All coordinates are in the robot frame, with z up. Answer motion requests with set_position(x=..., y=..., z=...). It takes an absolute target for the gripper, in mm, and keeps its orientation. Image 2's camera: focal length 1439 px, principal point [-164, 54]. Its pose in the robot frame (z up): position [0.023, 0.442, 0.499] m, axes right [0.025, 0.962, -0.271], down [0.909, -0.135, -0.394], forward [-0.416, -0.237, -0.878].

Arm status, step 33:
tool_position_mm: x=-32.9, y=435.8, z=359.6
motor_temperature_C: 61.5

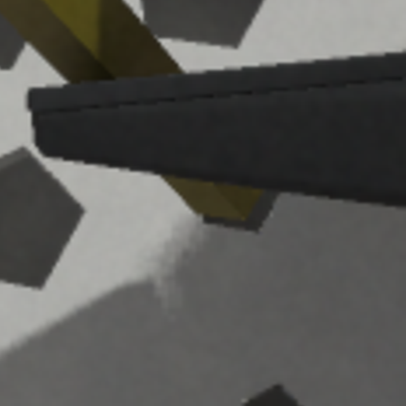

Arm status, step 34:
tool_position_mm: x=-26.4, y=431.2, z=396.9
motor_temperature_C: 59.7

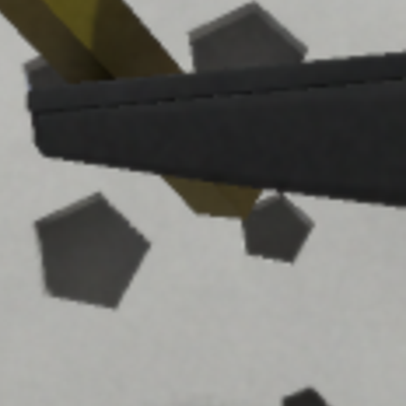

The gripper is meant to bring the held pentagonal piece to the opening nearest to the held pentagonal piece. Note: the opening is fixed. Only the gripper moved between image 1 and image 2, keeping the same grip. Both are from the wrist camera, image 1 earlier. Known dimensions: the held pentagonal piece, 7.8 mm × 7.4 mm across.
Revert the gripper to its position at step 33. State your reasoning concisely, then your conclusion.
Now at x=-26.4, y=431.2, z=396.9
Move by x=-6.5, y=4.6, z=-37.3
x: -26.4 - 6.5 = -32.9
y: 431.2 + 4.6 = 435.8
z: 396.9 - 37.3 = 359.6
Answer: set_position(x=-32.9, y=435.8, z=359.6)
